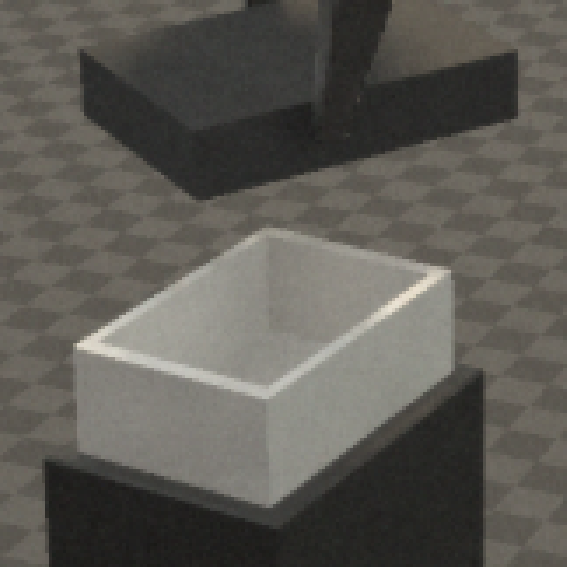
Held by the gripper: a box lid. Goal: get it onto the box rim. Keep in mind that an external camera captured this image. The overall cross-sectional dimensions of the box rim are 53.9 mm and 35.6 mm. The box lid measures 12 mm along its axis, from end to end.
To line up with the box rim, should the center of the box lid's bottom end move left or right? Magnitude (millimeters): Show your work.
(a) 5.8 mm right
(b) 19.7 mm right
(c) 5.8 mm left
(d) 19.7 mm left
Leading end at [299, 117], box rim at [267, 307]
Gap along the axis ≈ 18.8 mm
Pushed straight on, it lands at [301, 222]
Its miss has a component of 35.9 px right
Scale that way ≈ 6.18 px/mm
Offset = 35.9 / 6.18 = 5.8 mm
So: c
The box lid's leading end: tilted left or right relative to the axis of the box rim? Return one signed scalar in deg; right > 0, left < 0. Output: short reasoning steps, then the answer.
Leading end at [299, 117]
10 mm back along its center line: [297, 61]
If it were straight, that would be at [298, 60]
The difference has a component of 0.9 px left
At about 6.12 px/mm, that's 0.9 / 6.12 = 0.1 mm
Its back end leans asin(0.1 / 10) = 1° that way, so its leading end points right
So: 1
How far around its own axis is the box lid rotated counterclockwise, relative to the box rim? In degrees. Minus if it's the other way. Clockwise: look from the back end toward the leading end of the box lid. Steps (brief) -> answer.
Across its leading end, its midline runs from [138, 158] to [452, 78]
Matched to the box rim, that would run from [197, 183] to [392, 56]
So it's rolled about 28° clockwise
So: -28
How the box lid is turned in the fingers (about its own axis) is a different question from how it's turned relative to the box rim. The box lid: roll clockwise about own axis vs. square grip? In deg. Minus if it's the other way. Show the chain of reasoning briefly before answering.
Across its leading end, its midline runs from [138, 158] to [452, 78]
Square in the fingers, that would run from [123, 140] to [471, 94]
So it's rolled about 15° counterclockwise
So: -15
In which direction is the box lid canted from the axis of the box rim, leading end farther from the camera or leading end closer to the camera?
farther
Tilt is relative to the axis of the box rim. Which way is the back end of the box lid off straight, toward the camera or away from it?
Toward the camera, by 2°.
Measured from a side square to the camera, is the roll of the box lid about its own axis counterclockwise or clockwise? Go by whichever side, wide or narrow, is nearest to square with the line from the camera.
counterclockwise
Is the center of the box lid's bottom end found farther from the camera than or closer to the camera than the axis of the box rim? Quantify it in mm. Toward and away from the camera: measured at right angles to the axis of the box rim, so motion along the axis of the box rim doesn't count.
33.2 mm farther
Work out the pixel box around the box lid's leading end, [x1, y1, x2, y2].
[83, 40, 517, 203]
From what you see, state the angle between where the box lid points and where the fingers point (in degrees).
9
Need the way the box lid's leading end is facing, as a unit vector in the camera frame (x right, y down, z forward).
[0.03, 0.93, 0.38]
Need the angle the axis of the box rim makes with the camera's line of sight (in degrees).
65
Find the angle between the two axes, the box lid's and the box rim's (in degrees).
2
